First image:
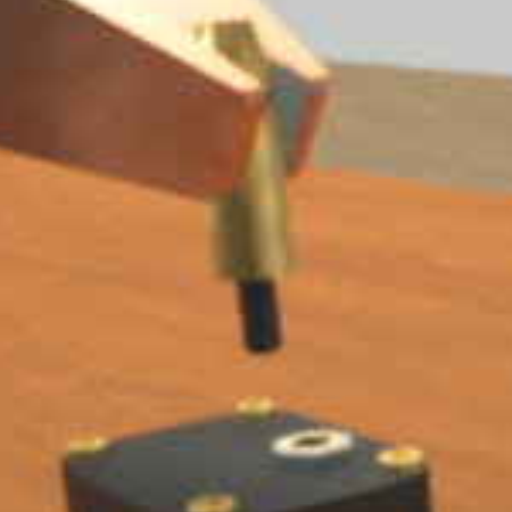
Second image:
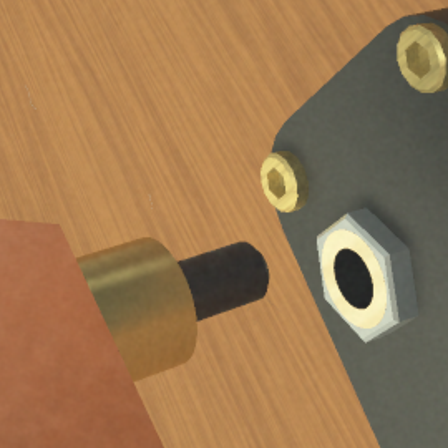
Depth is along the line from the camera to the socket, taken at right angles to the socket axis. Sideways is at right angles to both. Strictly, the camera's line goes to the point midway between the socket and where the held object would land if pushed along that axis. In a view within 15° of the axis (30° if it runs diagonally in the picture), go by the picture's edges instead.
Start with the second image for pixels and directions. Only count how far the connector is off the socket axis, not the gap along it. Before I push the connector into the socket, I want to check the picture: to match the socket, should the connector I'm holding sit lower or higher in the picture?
lower
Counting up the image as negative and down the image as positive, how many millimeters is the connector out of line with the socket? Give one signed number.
-3.6 mm
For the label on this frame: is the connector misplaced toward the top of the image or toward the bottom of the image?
Top
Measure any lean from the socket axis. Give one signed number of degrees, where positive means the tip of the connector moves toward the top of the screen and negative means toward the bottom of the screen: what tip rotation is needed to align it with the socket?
-1.6
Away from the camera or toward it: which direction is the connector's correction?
Away from the camera.
